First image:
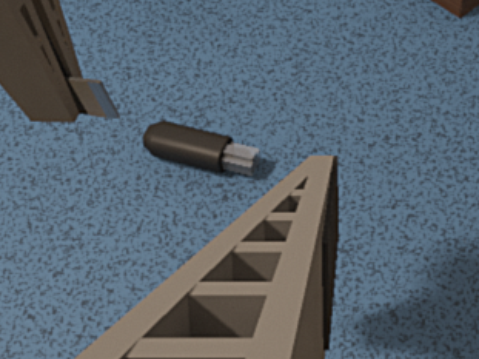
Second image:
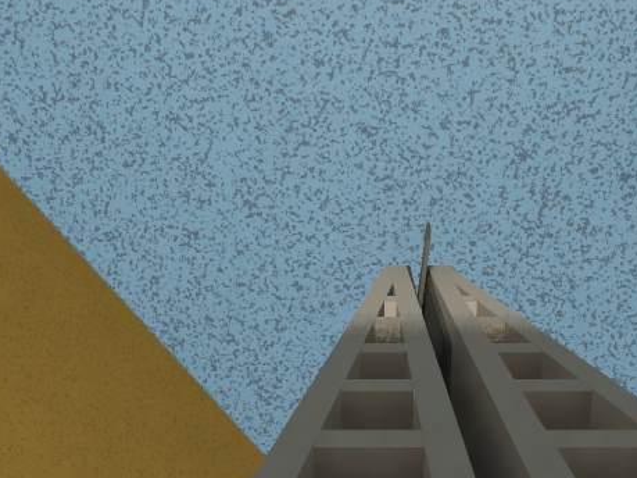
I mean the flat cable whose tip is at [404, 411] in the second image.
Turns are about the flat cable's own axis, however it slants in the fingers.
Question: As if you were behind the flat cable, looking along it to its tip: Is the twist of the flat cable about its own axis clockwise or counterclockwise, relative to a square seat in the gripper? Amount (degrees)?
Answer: Clockwise, 5°
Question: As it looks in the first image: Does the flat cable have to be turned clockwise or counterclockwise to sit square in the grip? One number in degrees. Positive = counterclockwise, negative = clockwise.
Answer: -5
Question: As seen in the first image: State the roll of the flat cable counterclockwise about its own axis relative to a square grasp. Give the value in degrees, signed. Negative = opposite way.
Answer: 5
